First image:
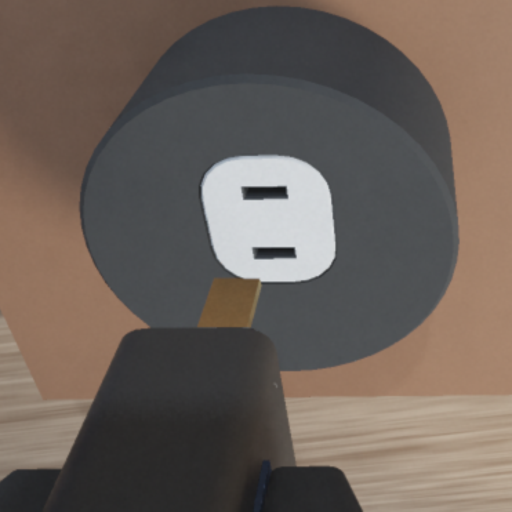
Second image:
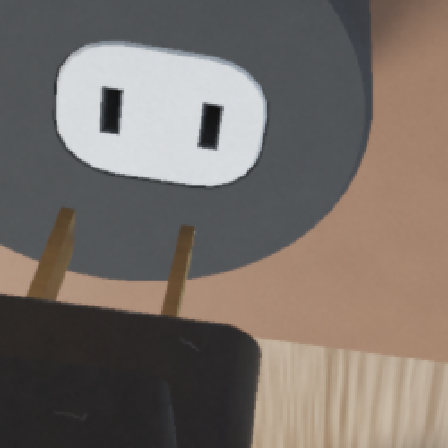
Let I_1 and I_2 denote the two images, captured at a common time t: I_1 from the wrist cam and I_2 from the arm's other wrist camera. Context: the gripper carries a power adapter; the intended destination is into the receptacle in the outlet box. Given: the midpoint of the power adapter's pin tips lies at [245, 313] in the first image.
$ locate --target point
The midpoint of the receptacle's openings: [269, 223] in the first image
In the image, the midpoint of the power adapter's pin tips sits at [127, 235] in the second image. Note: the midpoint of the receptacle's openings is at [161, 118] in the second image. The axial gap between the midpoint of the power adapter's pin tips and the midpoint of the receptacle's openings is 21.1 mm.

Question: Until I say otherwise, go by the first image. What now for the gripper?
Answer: It's lined up and straight, so guide it straight in.
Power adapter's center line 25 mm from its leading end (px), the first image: [201, 471]
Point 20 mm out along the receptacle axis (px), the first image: [246, 308]
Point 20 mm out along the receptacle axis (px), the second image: [128, 228]
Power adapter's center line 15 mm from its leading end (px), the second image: [94, 346]
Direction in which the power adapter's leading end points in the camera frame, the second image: [0.00, -0.56, 0.83]
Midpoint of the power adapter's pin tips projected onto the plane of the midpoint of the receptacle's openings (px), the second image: [161, 119]
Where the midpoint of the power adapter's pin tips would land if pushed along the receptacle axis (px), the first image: [269, 223]
